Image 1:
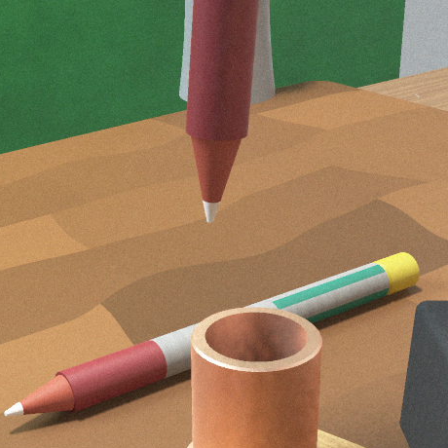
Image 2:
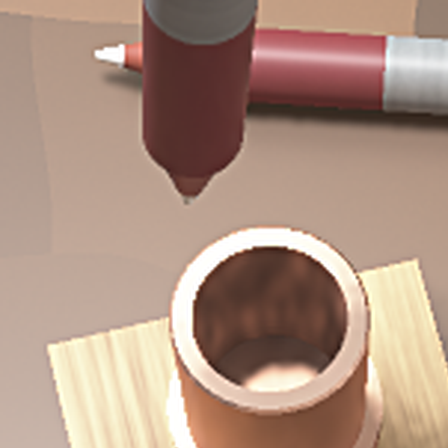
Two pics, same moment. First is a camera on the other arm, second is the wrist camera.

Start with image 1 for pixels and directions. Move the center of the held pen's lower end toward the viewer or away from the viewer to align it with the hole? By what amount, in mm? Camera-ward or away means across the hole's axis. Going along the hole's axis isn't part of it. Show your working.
Image 1: leading end at (210, 221), hole at (256, 335)
Image 2: leading end at (188, 200), hole at (269, 317)
Let g be the gap along the axis, d the offset away from image 1's camera, and s the offset to the right in image 1
s ≈ -7.5 mm
In image 1 it looks 17.6 mm out along the axis: 0.87 g + 0.49 d + 0.01 s = 17.6
In image 2 it looks -7.2 mm across the axis (right is positive): 0.71 d + 0.7 s = -7.2
Solving: g = 21.9 mm, d = -2.7 mm
Answer: 2.7 mm away
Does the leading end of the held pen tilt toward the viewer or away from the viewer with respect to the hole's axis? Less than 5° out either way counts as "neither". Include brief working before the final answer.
Leading end at (210, 221)
20 mm back along its center line: (219, 93)
If it were straight, that would be at (209, 94)
The difference has a component of 1.9 px away from the viewer
At about 1.81 px/mm, that's 1.9 / 1.81 = 1.0 mm
Its tail end leans asin(1.0 / 20) = 3° that way, so its leading end points toward the viewer
Answer: neither
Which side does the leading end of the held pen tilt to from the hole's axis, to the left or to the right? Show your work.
Leading end at (210, 221)
20 mm back along its center line: (219, 93)
If it were straight, that would be at (209, 94)
The difference has a component of 10.1 px to the right
At about 6.84 px/mm, that's 10.1 / 6.84 = 1.5 mm
Its tail end leans asin(1.5 / 20) = 4° that way, so its leading end points to the left
Answer: left
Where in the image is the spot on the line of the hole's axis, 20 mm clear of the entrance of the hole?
(257, 225)
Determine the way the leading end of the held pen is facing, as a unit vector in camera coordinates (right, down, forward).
[-0.04, 0.91, 0.40]
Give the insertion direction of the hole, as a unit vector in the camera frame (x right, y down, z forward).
[0.04, 0.89, 0.45]
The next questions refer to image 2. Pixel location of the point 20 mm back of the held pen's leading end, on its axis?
(194, 99)
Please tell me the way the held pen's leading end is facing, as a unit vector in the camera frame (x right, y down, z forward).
[-0.10, 0.24, 0.96]
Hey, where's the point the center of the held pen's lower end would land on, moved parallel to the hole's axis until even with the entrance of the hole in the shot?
(201, 292)
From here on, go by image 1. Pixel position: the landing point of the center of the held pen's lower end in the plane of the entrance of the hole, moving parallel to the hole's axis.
(210, 343)
